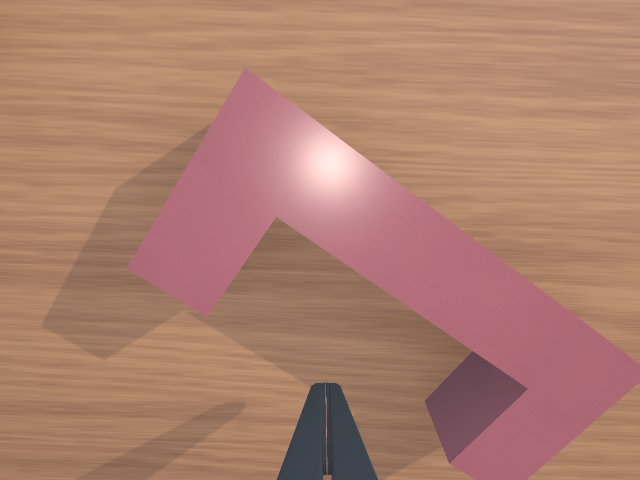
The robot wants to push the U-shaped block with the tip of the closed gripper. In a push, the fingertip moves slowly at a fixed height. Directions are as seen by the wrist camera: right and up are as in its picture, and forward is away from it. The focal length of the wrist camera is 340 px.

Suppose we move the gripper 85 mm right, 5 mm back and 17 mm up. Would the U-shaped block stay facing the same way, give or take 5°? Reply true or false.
false
